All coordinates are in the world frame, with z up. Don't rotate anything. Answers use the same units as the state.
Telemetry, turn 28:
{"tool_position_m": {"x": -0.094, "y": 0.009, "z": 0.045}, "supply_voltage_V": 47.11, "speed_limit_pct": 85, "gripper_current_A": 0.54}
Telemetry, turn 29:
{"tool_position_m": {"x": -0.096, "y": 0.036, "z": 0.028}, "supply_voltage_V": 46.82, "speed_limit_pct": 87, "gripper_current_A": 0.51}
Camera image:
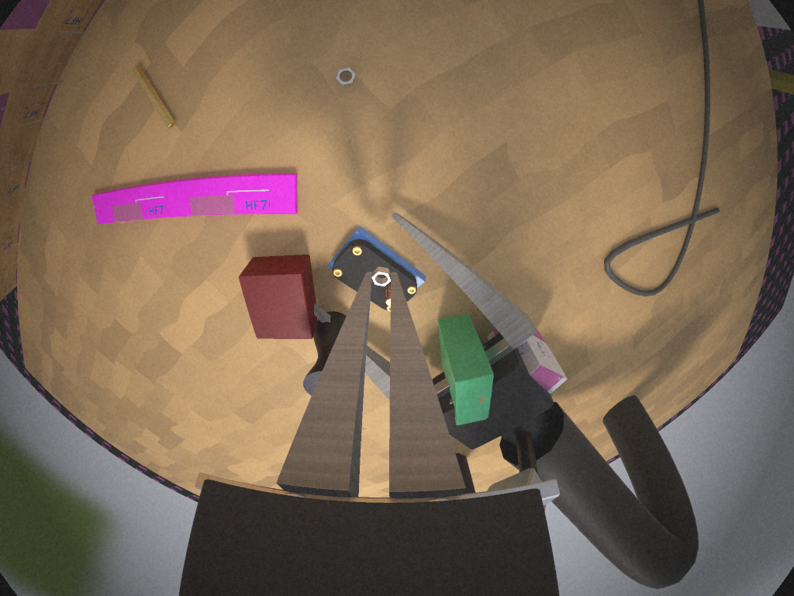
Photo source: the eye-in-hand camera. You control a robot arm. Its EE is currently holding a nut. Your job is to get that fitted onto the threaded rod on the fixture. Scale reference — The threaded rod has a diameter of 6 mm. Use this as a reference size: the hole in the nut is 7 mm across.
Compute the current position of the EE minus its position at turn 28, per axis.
{"x": -0.002, "y": 0.027, "z": -0.017}
